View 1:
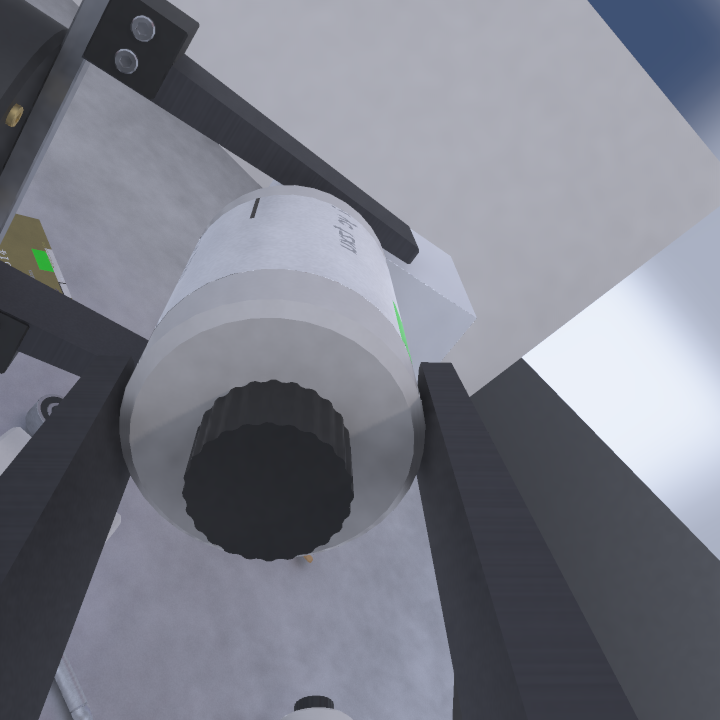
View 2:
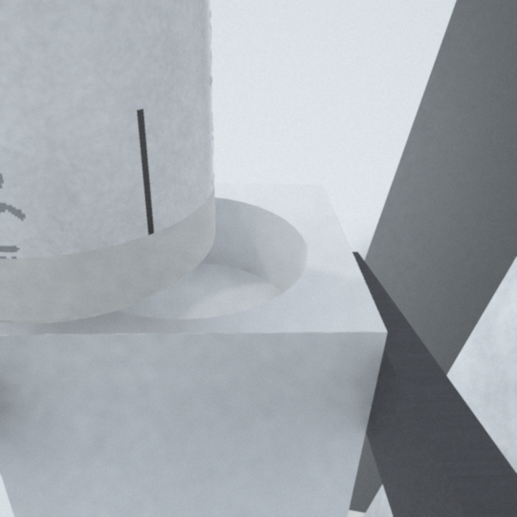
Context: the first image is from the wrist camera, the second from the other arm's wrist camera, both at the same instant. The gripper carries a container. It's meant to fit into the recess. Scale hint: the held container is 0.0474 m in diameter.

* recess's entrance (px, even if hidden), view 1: (303, 350)
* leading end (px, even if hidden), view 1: (290, 280)
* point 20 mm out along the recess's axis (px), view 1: (300, 386)
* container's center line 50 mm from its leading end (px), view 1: (281, 374)
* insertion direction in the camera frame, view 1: [-0.03, -0.45, 0.89]
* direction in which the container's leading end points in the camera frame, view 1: [-0.05, -0.44, 0.89]
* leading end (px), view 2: (73, 244)
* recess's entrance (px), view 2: (187, 245)
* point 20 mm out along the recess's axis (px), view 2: (185, 150)
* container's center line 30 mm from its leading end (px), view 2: (40, 54)
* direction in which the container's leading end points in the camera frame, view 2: [-0.02, 0.86, 0.50]
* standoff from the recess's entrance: 8.7 mm
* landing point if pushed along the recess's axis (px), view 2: (80, 287)
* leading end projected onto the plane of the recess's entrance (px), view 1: (292, 268)
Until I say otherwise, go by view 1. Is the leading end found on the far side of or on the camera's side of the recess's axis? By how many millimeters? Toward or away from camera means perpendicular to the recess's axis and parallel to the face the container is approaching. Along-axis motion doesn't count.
camera's side, 22.9 mm
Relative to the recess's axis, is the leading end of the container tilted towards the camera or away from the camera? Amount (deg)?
away, 1 deg
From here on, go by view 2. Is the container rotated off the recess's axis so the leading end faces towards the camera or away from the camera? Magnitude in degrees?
towards, 1 deg
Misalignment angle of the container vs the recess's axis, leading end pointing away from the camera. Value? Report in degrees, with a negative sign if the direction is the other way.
-1
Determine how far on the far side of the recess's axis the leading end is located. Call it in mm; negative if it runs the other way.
-11.8
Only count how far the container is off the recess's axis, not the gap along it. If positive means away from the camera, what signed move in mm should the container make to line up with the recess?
+11.8 mm
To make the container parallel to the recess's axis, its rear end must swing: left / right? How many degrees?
right, 1 deg
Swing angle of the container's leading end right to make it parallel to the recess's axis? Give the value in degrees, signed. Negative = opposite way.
-1
